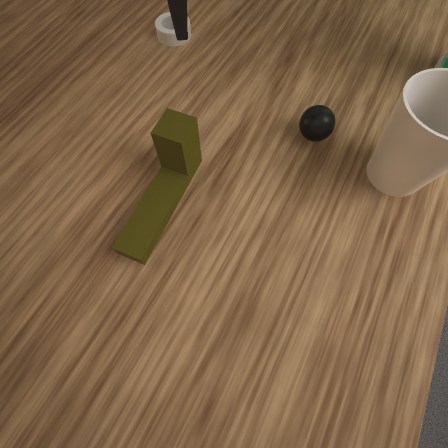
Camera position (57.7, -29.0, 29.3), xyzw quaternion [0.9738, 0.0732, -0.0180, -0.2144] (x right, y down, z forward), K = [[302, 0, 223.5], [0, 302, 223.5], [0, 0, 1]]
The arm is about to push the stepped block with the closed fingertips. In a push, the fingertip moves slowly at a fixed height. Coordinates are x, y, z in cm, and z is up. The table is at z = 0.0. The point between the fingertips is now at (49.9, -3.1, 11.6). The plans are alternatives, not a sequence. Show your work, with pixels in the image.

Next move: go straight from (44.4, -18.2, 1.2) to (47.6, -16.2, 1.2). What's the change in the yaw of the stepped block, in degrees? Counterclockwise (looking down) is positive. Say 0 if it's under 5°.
Center of mass: (168, 174)
Path: (112, 227) to (147, 213)
Looking along the push, its line passes 2.8 cm right of the center of mass.
Pushing on the right turns it counterclockwise.
Answer: 14

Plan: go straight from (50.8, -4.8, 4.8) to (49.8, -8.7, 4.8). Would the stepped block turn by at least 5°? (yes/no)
Center of mass: (168, 174)
Path: (195, 109) to (178, 136)
The line of the push goes through the center of mass.
That leaves almost no lever to turn it.
Answer: no

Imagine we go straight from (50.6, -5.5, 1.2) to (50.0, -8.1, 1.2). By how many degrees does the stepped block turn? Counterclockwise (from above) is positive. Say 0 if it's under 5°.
Center of mass: (168, 174)
Path: (195, 137) to (185, 153)
The line of the push goes through the center of mass.
That leaves almost no lever to turn it.
Answer: 0

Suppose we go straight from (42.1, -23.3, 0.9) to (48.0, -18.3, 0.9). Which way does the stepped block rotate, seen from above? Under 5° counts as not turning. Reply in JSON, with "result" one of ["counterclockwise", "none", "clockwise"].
Center of mass: (168, 174)
Path: (74, 272) to (146, 233)
Looking along the push, its line passes 4.2 cm right of the center of mass.
Pushing on the right turns it counterclockwise.
Answer: {"result": "counterclockwise"}

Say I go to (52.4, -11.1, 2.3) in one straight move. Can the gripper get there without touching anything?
Path of the gripper's tip: (182, 37) to (200, 173)
Height above the table: 11.6 cm to 2.3 cm
After 6.4 cm, a finger hits the stepped block at (188, 115).
Answer: No.

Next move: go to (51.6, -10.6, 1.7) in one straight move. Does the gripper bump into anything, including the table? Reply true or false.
Path of the gripper's tip: (182, 37) to (194, 171)
Height above the table: 11.6 cm to 1.7 cm
After 6.4 cm, a finger hits the stepped block at (183, 113).
Answer: true

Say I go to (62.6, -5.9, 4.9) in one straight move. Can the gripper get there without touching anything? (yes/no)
Path of the gripper's tip: (182, 37) to (304, 128)
Height above the table: 11.6 cm to 4.9 cm
Nothing is in the way.
Answer: yes
